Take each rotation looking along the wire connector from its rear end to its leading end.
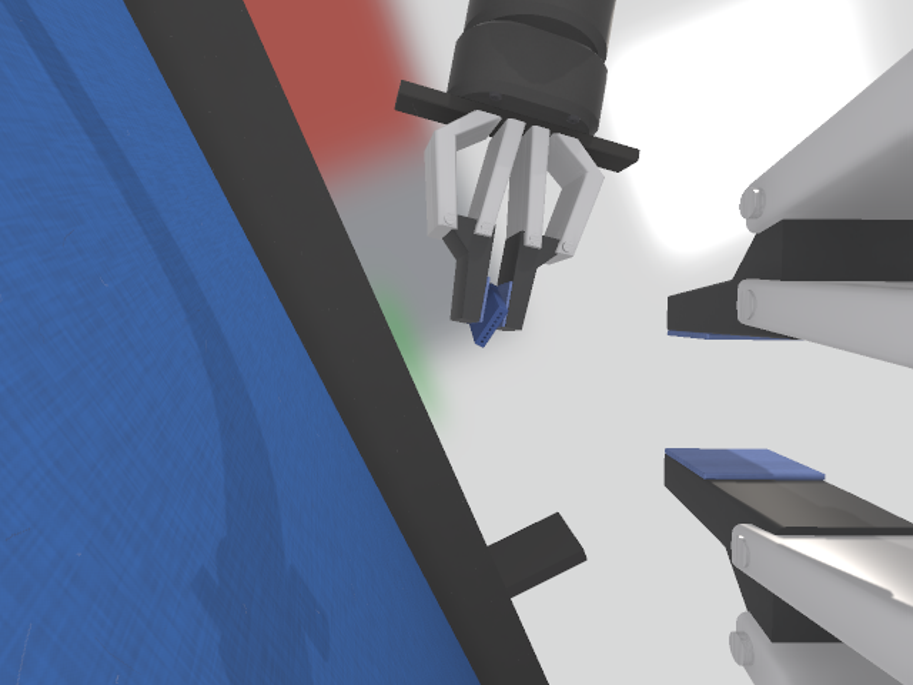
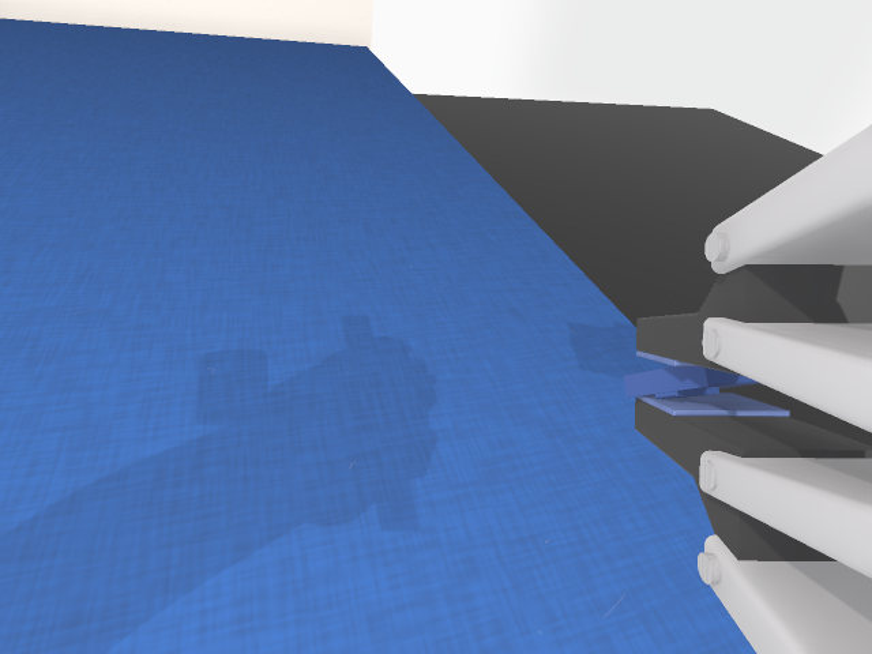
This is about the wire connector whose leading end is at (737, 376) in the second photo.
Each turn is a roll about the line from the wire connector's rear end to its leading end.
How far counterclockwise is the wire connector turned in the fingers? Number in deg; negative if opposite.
+16
